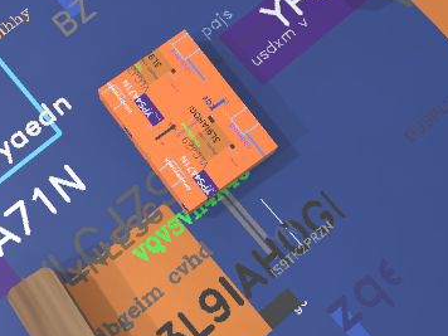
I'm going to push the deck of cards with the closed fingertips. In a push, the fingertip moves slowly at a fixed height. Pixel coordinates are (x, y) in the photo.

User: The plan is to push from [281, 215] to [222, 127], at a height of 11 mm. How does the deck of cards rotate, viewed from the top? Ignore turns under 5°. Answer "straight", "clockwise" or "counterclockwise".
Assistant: counterclockwise
